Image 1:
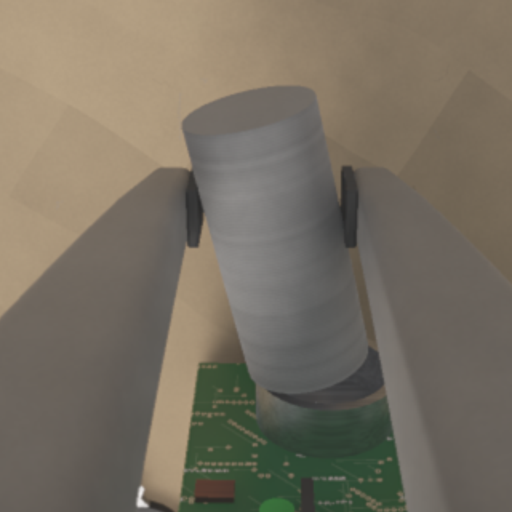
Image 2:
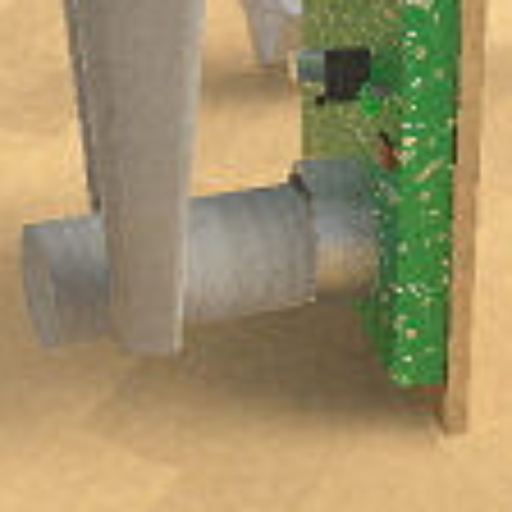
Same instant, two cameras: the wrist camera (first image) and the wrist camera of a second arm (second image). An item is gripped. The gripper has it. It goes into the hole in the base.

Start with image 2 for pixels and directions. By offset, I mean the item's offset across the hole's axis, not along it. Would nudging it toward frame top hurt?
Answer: No
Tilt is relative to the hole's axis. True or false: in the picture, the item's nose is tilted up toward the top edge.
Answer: True
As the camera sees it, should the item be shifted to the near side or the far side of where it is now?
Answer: the far side
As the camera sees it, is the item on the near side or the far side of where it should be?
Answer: the near side
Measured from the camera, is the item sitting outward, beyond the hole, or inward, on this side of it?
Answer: Inward
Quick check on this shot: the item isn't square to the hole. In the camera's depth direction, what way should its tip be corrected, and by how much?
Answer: Toward the camera, 12°
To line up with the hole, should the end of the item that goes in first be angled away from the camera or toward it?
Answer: toward
